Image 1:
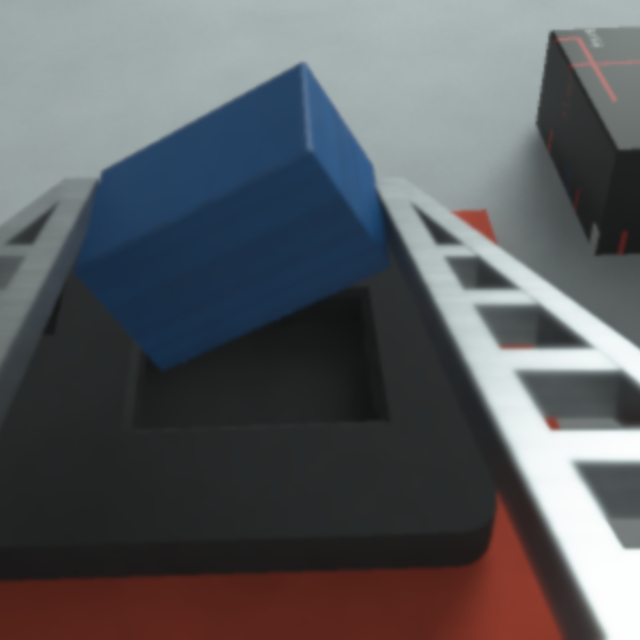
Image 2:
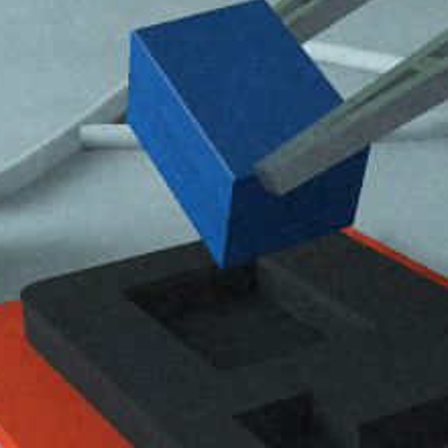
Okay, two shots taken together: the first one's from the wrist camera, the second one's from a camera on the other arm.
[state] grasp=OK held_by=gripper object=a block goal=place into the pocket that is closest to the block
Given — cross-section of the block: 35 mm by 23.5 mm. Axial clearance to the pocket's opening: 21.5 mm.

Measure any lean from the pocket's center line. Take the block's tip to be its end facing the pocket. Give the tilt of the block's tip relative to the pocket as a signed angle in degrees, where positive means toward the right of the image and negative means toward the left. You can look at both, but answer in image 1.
+29°

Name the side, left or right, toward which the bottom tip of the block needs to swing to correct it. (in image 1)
left

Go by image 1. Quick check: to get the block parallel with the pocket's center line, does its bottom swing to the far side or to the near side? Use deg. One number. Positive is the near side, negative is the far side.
-6

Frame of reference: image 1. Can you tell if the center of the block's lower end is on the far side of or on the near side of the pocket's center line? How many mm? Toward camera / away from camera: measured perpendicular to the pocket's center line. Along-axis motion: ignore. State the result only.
Near side, 3 mm

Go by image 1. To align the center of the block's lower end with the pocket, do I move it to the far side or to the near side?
Far side
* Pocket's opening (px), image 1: (253, 354)
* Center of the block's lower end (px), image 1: (273, 265)
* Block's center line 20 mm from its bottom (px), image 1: (194, 164)
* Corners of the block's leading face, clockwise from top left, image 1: (179, 264), (372, 169), (389, 267), (166, 369)
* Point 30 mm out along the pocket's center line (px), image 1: (243, 207)
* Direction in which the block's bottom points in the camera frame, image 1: [0.54, 0.74, 0.41]
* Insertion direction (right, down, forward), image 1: [0.06, 0.82, 0.57]
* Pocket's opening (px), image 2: (241, 306)
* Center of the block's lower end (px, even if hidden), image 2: (237, 174)
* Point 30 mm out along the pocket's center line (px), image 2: (227, 132)
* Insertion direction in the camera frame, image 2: [0.05, 0.95, 0.32]
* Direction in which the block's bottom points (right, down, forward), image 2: [-0.14, 0.69, 0.71]
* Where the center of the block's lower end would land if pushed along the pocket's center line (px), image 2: (246, 295)
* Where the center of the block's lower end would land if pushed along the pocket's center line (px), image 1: (278, 367)

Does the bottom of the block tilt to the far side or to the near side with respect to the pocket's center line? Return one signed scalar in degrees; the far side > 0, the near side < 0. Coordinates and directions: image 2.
28

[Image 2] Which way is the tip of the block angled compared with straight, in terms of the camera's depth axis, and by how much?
Away from the camera, 28°

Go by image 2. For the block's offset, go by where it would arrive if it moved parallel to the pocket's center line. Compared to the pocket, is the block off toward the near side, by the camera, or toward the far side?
Toward the far side, 5 mm.
